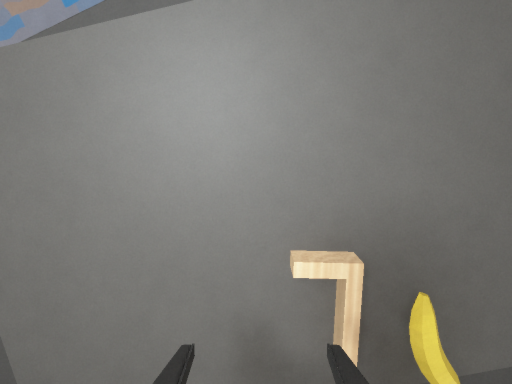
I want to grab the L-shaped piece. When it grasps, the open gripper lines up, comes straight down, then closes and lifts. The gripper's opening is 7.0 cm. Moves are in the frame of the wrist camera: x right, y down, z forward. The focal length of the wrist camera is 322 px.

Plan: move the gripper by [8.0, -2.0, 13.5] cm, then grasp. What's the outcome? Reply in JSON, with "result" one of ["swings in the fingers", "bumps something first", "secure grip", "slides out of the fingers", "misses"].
{"result": "bumps something first"}

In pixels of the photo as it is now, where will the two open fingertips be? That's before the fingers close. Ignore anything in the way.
[305, 258] and [379, 258]

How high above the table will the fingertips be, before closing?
0.7 cm

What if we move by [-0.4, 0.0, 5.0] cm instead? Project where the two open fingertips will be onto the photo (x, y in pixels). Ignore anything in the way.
[202, 313] and [304, 313]

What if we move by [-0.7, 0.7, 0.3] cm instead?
[182, 359] and [312, 359]

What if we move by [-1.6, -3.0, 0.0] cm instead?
[164, 293] and [296, 293]

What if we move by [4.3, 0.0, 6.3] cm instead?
[270, 306] and [367, 306]

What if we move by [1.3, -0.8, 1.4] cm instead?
[222, 324] and [344, 324]

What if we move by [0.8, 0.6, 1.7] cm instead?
[213, 344] and [333, 344]
